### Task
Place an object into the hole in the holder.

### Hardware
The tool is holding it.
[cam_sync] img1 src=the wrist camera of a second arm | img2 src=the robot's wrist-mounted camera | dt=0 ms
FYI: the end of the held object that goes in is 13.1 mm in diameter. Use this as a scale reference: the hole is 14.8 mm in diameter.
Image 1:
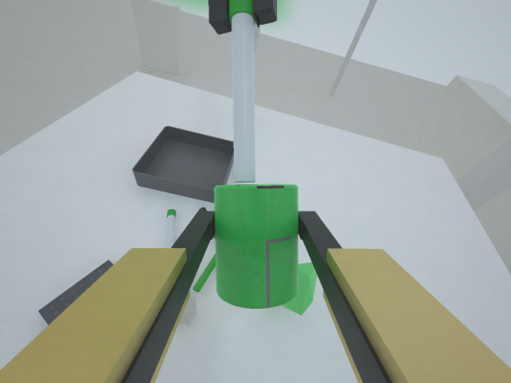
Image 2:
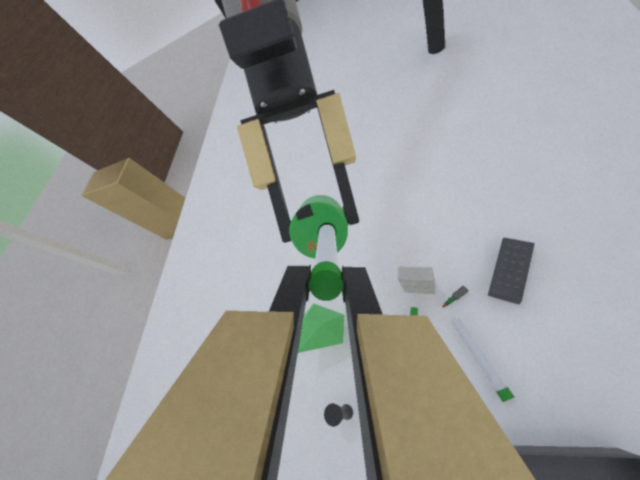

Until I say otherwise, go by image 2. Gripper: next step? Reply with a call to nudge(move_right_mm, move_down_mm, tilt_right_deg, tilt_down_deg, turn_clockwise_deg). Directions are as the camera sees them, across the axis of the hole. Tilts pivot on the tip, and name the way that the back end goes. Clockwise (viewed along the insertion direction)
nudge(0.1, -0.1, 0, 0, 0)
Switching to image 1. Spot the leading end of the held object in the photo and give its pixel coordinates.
(245, 182)
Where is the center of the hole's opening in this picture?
(244, 184)
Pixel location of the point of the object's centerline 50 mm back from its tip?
(243, 99)
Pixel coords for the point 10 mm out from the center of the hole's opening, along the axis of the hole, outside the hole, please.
(244, 168)
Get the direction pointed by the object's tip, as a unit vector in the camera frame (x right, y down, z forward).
[0.01, 1.00, 0.05]
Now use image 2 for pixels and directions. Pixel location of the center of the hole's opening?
(327, 231)
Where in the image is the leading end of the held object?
(327, 232)
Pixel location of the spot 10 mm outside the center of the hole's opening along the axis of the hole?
(327, 234)
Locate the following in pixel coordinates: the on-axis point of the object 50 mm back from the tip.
(326, 249)
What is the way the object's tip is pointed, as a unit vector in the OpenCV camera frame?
[0.03, -0.26, 0.97]
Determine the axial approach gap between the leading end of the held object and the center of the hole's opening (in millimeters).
1 mm
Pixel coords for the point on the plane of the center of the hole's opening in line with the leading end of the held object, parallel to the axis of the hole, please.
(327, 231)
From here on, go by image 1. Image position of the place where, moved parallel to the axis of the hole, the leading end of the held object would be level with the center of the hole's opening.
(245, 184)
